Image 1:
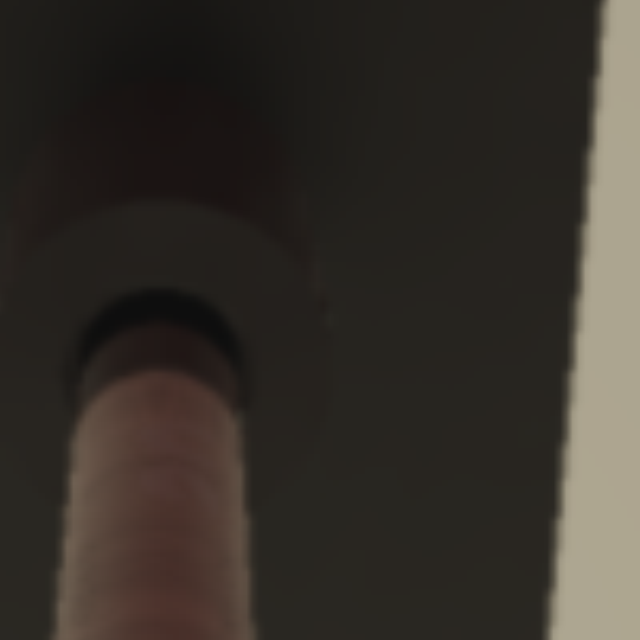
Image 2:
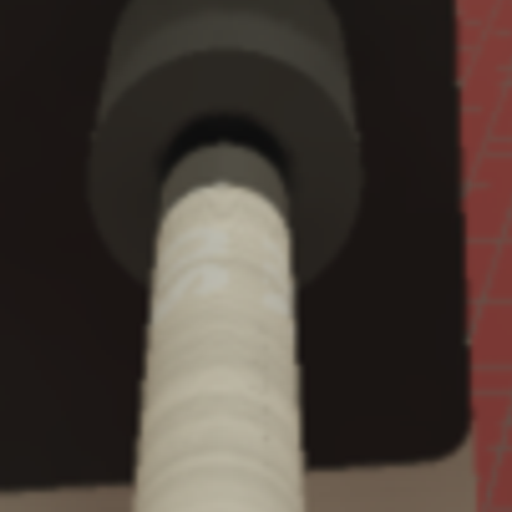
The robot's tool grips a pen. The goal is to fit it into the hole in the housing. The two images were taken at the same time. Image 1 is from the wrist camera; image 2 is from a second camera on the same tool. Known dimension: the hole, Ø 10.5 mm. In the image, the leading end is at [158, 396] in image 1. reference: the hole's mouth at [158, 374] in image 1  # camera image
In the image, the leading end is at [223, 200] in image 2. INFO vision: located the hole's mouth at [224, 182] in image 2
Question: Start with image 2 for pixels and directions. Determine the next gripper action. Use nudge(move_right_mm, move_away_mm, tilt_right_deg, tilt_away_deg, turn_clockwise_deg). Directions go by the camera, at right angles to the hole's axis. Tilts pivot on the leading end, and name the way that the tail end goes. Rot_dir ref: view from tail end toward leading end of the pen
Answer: nudge(0.0, 0.0, 0, 0, 0)
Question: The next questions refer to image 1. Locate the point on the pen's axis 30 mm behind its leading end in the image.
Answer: [154, 577]
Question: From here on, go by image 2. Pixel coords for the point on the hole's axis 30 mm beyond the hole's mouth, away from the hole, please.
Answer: [219, 325]
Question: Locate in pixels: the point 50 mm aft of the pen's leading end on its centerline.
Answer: [219, 488]
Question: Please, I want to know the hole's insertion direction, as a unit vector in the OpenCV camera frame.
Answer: [0.05, -0.44, 0.90]
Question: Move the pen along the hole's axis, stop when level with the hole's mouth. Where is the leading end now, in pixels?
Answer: [224, 182]
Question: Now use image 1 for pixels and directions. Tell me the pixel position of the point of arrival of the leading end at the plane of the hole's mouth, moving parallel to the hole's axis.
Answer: [158, 374]
